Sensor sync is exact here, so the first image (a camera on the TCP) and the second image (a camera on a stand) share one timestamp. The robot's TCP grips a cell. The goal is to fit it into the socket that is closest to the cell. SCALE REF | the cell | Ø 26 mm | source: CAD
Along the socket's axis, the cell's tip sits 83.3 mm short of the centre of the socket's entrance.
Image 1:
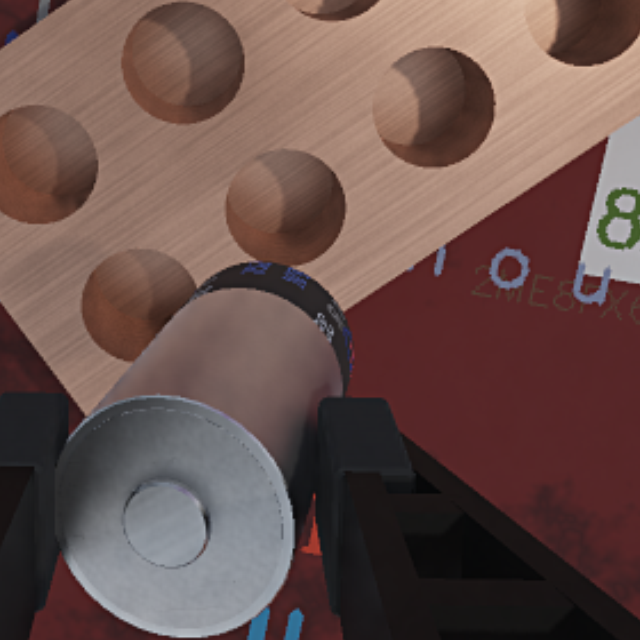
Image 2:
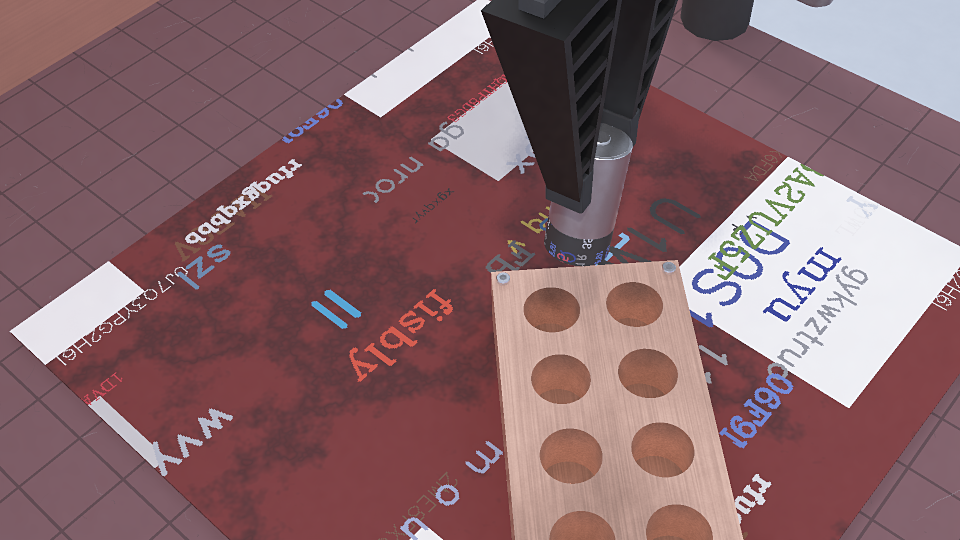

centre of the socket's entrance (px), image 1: (285, 208)
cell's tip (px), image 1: (265, 347)
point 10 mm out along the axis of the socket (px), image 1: (288, 219)
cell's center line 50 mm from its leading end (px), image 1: (168, 520)
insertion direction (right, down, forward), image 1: [0.00, -0.14, 0.99]
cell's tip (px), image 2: (576, 246)
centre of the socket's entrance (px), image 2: (560, 378)
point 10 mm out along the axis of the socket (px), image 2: (561, 366)
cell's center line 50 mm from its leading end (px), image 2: (597, 139)
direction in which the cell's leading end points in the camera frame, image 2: [-0.10, 0.77, 0.63]
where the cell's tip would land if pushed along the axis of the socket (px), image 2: (568, 365)
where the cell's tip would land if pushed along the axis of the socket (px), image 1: (249, 211)
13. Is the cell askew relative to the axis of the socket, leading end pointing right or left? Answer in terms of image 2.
left
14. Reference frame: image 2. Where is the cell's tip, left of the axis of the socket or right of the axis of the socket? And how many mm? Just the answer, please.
right, 3 mm
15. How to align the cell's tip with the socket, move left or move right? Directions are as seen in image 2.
left
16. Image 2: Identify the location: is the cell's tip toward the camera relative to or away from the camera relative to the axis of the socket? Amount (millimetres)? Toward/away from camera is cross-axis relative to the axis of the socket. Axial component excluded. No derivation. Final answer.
away, 7 mm
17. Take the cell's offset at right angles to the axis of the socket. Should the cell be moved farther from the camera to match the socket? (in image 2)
No
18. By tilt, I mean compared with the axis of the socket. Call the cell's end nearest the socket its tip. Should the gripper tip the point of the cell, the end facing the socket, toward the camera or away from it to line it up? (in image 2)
Away from it
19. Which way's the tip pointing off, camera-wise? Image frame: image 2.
Toward the camera.
